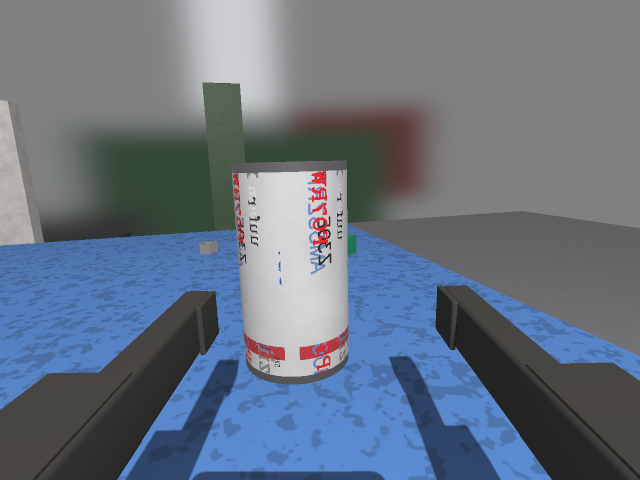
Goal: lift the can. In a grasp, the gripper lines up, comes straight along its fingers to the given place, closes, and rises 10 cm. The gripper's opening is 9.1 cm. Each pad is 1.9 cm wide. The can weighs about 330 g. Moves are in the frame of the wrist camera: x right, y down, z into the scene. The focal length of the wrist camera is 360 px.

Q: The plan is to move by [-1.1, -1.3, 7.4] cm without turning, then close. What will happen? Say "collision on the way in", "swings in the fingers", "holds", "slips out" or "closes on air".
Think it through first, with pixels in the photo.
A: Open fingertips: [233, 267] and [380, 264]
Their height above the table: 5.9 cm
Way in: clear.
The fingers overlap it by 3.5 cm from their tips.
Width at the pads: 6.5 cm
Once gripped, the pads press on it head-on.
Weight: about 330 g
Center of mass: [293, 263]
The pads can hold that.
Answer: holds

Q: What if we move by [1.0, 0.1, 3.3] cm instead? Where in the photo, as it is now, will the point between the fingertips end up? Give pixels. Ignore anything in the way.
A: [345, 299]

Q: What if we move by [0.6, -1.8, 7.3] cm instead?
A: [333, 257]
